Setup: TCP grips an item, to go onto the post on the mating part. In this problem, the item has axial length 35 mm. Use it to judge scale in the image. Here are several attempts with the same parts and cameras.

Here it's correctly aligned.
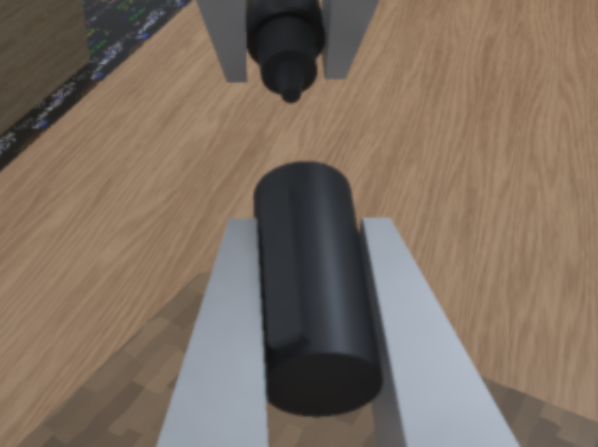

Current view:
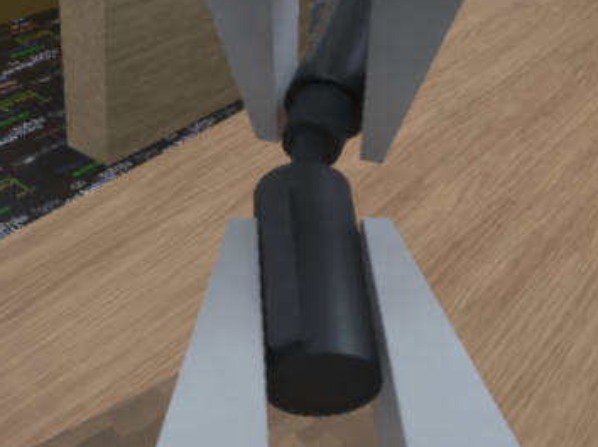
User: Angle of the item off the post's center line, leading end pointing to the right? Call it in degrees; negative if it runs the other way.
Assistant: -19

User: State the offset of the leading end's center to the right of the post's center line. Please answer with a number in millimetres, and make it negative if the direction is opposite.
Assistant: 1.7
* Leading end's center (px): (301, 195)
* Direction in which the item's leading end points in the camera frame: [-0.01, -0.70, 0.72]

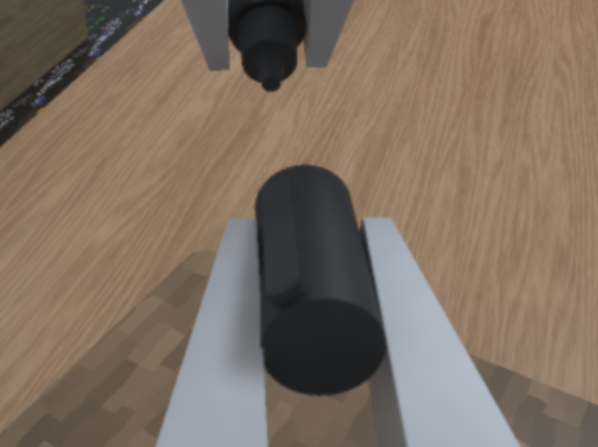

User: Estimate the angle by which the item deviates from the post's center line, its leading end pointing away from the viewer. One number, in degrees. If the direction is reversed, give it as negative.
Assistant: 17

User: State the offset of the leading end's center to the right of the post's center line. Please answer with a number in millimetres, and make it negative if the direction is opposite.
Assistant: 3.6
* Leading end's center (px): (302, 206)
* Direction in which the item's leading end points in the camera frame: [0.01, -0.48, 0.88]

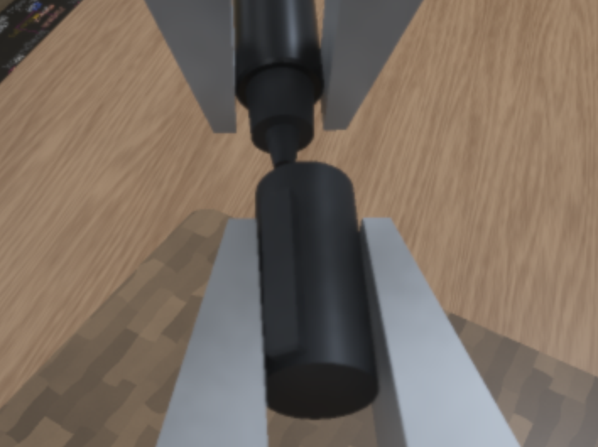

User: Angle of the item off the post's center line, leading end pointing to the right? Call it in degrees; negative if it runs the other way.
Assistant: 1

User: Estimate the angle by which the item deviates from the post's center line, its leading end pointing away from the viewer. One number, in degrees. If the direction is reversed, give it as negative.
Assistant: 6

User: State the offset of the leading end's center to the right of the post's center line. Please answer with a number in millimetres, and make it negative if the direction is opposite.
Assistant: 2.8
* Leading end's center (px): (304, 193)
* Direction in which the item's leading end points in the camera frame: [0.01, -0.74, 0.68]
